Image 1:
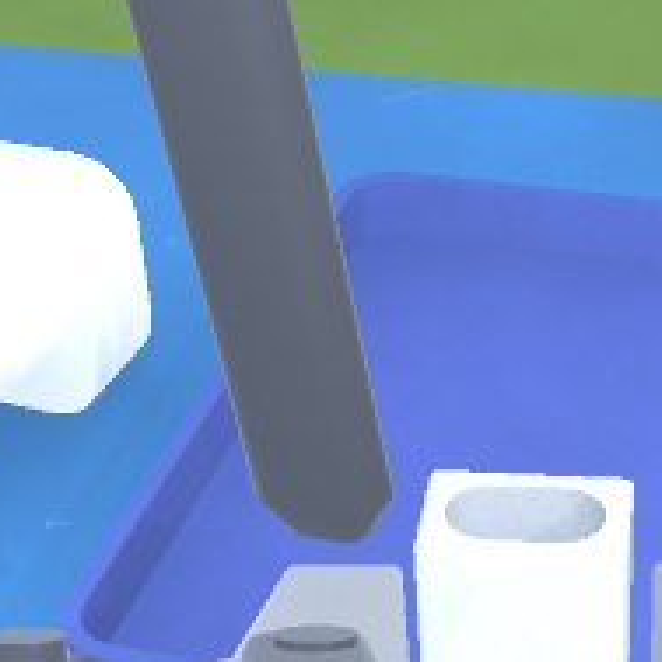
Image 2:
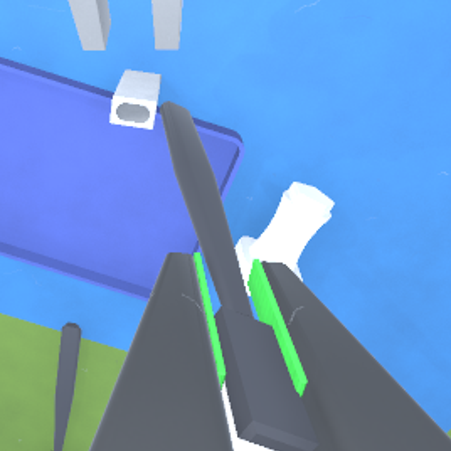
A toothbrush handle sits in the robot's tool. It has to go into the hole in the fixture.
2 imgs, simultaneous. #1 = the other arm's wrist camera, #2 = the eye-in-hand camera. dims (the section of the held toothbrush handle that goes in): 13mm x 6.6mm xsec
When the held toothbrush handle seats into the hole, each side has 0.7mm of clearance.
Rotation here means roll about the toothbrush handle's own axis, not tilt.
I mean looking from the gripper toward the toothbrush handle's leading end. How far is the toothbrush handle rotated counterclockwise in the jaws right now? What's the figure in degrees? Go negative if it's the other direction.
-20
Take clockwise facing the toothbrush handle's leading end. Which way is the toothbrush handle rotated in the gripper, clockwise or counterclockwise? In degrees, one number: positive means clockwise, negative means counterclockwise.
-20
